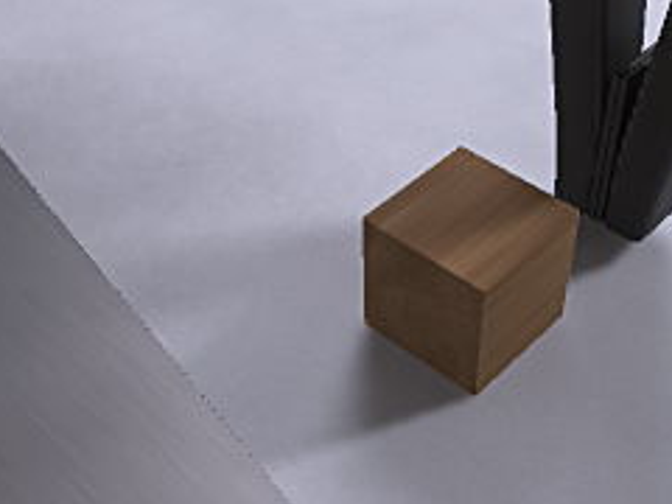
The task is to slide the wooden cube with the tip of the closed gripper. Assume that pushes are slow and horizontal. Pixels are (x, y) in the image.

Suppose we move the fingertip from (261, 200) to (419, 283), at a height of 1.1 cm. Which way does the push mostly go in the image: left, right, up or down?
right

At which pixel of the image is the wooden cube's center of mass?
(468, 269)

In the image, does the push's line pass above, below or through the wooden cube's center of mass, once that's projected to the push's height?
Below it

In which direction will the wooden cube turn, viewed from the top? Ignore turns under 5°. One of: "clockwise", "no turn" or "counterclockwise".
counterclockwise
